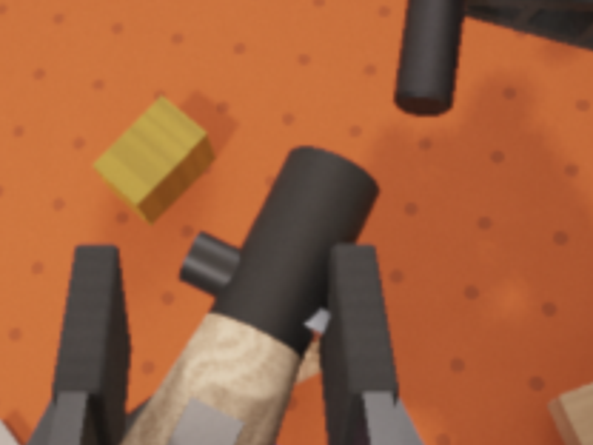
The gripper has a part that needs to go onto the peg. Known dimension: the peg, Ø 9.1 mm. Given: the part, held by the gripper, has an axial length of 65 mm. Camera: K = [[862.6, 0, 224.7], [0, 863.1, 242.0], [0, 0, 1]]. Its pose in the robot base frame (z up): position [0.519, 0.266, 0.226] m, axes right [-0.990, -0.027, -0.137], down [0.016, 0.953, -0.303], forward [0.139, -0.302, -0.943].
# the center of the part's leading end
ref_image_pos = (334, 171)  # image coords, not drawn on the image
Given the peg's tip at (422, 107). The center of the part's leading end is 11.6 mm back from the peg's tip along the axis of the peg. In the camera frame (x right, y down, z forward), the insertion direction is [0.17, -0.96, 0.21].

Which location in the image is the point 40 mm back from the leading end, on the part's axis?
(218, 413)

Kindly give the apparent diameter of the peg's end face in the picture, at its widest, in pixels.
52 px

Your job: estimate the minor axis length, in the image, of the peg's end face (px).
20 px

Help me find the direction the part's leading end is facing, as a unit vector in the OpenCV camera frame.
[0.44, -0.87, 0.23]

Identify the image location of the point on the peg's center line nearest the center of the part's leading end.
(412, 179)

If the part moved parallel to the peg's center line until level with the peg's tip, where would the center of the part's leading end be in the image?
(345, 100)

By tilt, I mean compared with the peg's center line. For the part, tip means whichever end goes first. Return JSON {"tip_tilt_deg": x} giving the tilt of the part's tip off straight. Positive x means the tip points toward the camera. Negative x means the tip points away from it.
{"tip_tilt_deg": -4}

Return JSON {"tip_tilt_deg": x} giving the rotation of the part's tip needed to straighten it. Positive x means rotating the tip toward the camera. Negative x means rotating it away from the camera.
{"tip_tilt_deg": 4}

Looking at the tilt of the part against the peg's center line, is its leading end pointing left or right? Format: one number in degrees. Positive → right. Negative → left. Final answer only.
16

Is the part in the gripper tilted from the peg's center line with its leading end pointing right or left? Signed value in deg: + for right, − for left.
16

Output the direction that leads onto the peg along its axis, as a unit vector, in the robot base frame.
[-0.16, -0.99, 0.07]

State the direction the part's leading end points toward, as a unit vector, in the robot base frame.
[-0.42, -0.91, -0.02]
